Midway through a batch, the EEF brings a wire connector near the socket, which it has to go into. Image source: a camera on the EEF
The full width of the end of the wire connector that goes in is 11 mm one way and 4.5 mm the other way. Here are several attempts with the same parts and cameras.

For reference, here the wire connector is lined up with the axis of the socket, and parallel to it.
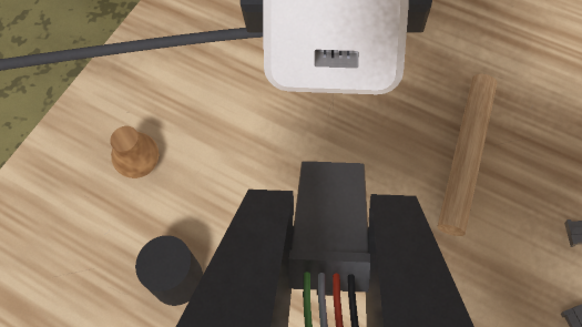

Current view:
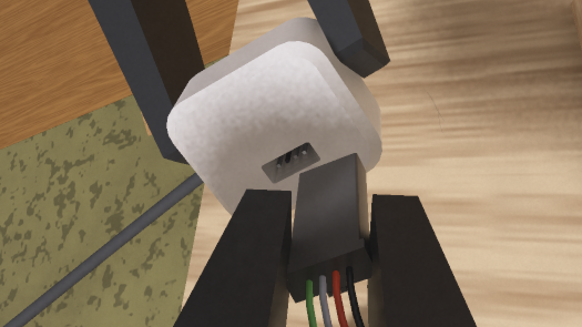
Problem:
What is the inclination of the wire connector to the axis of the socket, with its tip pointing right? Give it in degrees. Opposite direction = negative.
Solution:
-2
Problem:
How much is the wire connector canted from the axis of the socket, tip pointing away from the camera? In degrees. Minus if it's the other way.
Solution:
2
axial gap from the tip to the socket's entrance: 11 mm

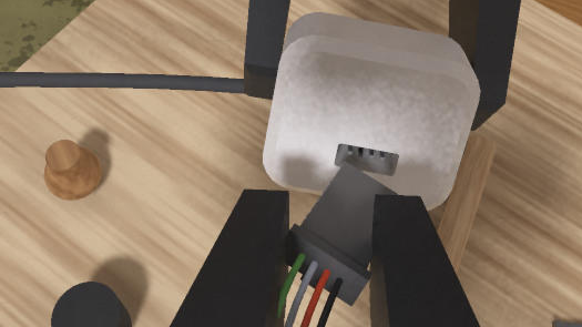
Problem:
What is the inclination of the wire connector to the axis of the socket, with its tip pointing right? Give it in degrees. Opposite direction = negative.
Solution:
14
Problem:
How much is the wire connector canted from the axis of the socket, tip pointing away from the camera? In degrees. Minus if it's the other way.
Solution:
8
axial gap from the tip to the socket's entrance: 6 mm

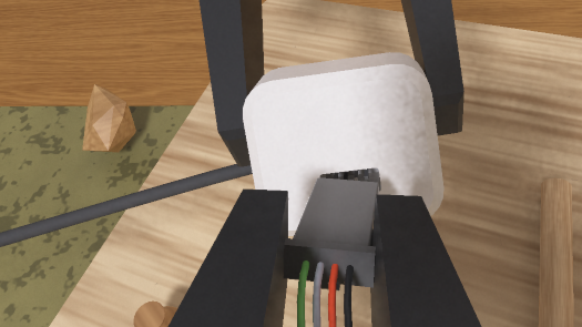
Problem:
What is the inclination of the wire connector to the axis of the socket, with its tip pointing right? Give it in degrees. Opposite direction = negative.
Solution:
4
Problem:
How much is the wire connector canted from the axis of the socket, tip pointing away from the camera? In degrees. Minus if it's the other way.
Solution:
-1
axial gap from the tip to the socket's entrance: 9 mm

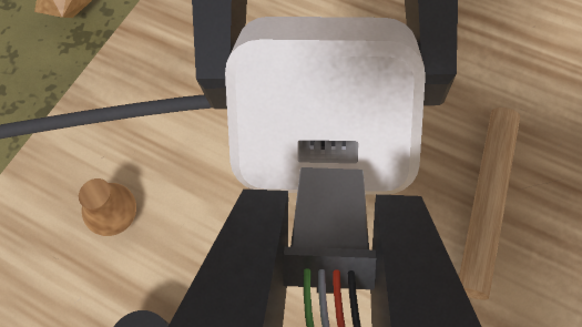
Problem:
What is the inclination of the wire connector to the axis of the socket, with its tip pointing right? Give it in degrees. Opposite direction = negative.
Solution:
0
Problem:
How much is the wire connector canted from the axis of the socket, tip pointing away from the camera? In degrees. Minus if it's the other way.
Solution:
4
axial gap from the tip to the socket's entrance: 8 mm

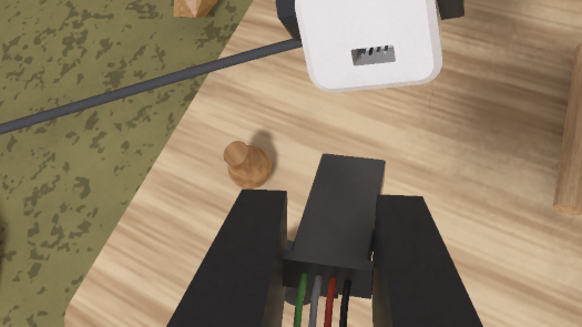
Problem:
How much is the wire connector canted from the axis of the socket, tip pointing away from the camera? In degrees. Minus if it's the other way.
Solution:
-3
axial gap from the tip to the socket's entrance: 62 mm

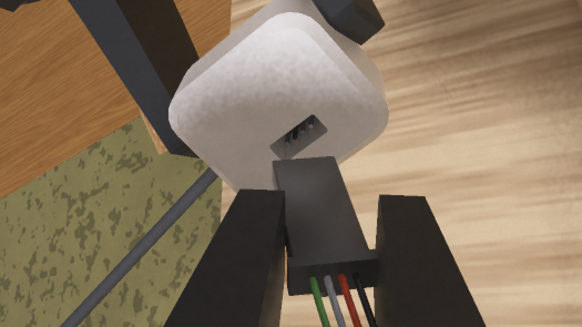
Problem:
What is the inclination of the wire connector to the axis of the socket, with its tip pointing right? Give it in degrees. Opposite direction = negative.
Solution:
-11
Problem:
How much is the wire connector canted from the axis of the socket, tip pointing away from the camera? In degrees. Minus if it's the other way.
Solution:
-1
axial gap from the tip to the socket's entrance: 12 mm

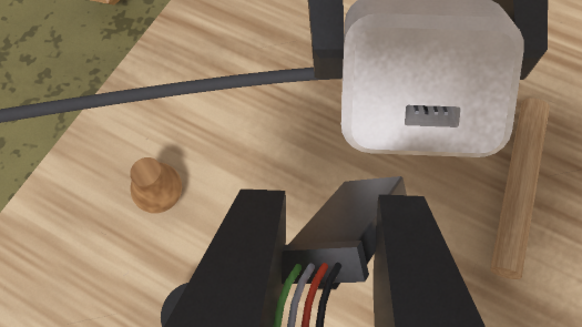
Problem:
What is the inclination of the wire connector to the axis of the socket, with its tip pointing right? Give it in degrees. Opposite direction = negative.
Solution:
17
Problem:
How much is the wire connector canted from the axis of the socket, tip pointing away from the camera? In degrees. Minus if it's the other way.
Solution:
12
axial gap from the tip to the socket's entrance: 25 mm
